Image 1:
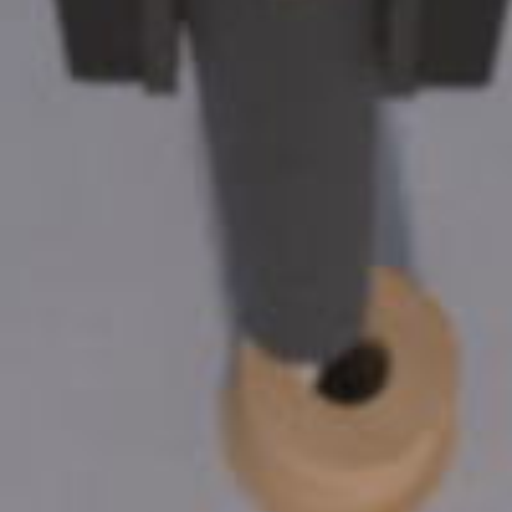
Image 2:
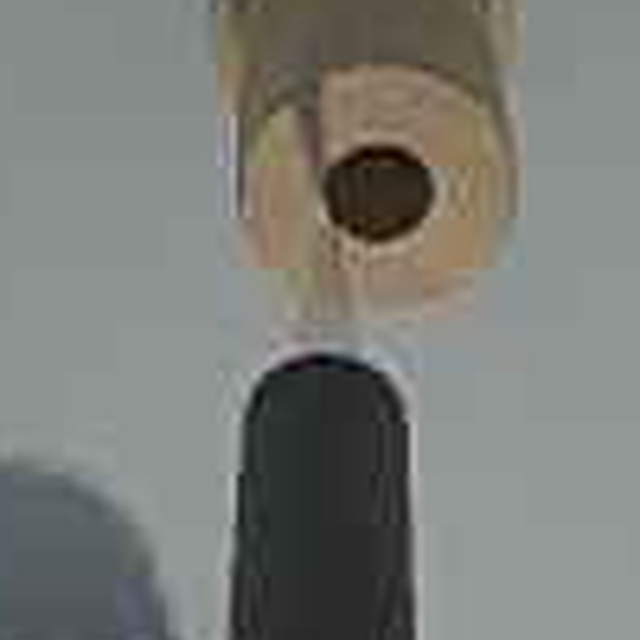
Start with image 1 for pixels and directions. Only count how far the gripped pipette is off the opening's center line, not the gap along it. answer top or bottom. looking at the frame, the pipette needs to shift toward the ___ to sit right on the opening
top

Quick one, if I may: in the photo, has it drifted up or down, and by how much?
Down, 1.8 mm

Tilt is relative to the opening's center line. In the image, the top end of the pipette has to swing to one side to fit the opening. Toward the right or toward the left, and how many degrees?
Toward the right, 2°

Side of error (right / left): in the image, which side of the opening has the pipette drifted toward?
Left
